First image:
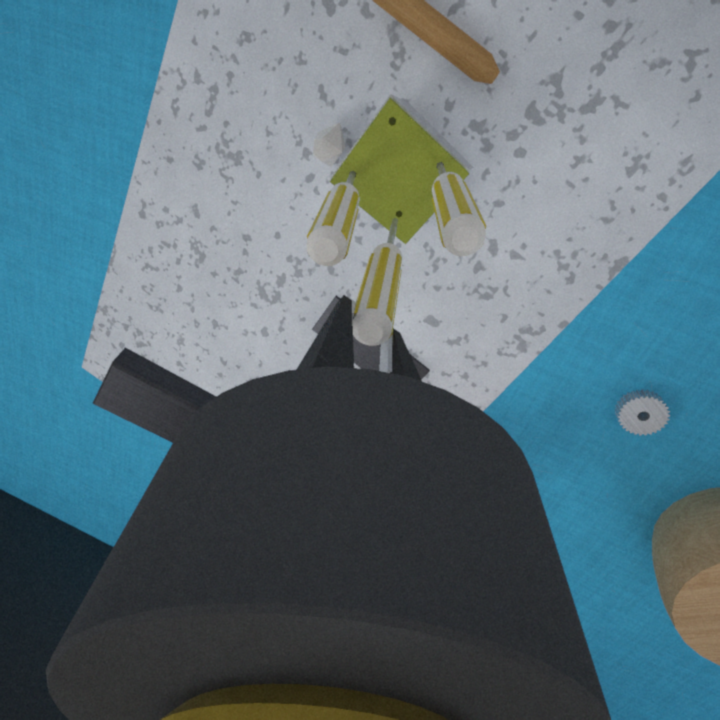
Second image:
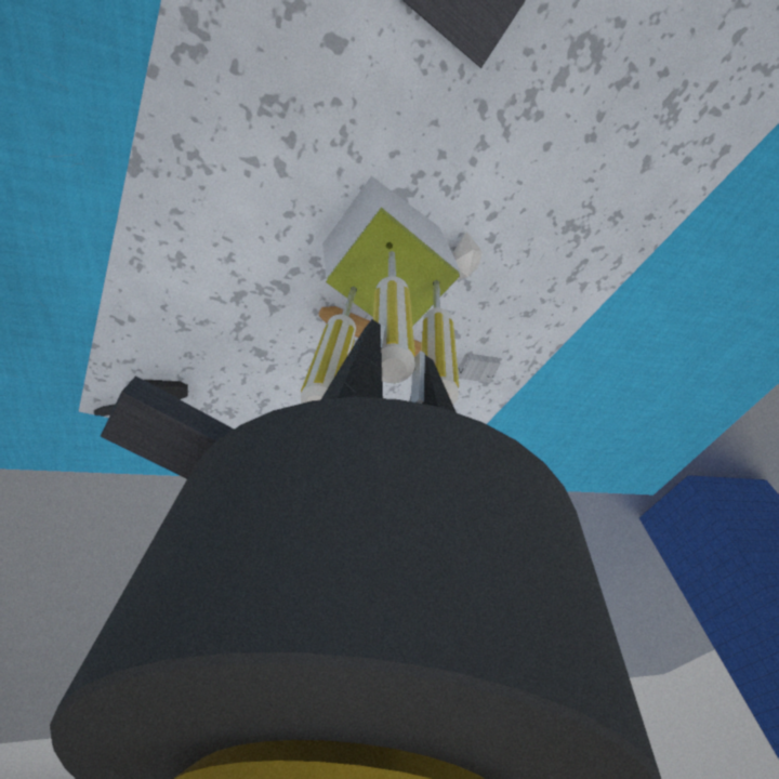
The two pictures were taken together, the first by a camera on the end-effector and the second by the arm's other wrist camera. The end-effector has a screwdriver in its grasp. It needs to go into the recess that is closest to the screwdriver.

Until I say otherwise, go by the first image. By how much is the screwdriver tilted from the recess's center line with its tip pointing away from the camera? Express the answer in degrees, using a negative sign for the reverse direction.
-0.9
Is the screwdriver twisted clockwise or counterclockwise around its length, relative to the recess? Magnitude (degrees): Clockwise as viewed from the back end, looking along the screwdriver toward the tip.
Unclear from this view: probably between 25.0° clockwise and 13.0° counterclockwise. A closer look or another angle would help.
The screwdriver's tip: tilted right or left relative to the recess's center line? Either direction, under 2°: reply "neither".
right
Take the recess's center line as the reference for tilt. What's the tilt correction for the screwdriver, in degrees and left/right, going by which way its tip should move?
3.9° left
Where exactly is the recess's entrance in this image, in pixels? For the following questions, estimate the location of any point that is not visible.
[399, 214]
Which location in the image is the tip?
[395, 220]
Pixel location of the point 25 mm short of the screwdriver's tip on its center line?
[391, 235]
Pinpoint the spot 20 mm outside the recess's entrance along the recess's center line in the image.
[399, 224]
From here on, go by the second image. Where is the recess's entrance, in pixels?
[389, 245]
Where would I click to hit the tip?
[391, 254]
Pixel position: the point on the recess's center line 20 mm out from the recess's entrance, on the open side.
[386, 257]
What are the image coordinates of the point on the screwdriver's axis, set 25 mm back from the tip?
[392, 269]
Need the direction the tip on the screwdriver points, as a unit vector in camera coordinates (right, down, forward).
[0.00, -0.56, 0.83]
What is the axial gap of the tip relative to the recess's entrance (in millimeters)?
14
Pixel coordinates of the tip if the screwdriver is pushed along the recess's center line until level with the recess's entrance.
[393, 246]
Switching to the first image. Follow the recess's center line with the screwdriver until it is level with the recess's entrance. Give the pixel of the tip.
[395, 213]
